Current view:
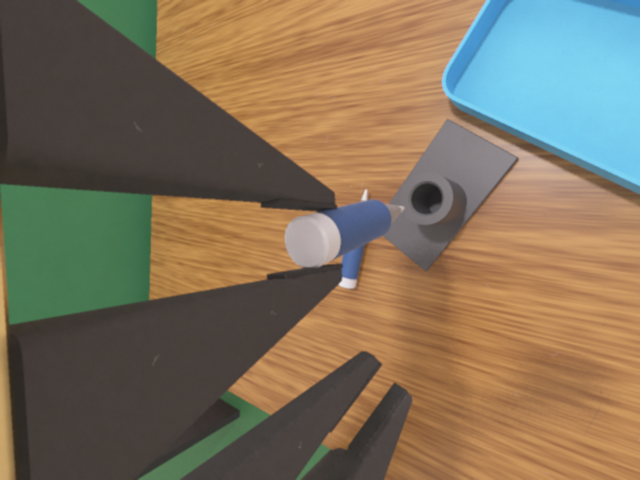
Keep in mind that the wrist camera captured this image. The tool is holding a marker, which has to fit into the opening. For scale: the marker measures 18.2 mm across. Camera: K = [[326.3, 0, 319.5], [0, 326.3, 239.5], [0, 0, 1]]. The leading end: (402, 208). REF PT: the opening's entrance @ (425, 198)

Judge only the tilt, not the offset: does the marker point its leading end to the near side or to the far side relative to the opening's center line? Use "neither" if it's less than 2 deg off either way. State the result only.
far side

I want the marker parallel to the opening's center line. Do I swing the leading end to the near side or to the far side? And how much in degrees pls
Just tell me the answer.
3.2 deg to the near side

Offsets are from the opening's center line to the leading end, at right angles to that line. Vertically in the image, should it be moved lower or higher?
Higher

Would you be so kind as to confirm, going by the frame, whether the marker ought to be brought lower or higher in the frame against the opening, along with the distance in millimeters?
Higher, 8 mm

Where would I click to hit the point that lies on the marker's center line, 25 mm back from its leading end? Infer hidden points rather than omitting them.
(385, 214)

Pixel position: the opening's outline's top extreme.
(429, 183)

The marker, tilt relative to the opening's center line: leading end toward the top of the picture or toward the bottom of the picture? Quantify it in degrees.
9.5 deg up

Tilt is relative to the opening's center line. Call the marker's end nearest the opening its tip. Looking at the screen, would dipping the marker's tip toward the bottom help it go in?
Yes

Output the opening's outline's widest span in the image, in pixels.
32

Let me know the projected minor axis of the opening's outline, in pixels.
30

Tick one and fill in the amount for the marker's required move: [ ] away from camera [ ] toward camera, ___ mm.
Away from camera, 6 mm

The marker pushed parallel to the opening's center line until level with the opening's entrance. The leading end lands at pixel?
(430, 211)

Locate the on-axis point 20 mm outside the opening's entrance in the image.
(416, 196)

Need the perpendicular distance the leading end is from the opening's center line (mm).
10
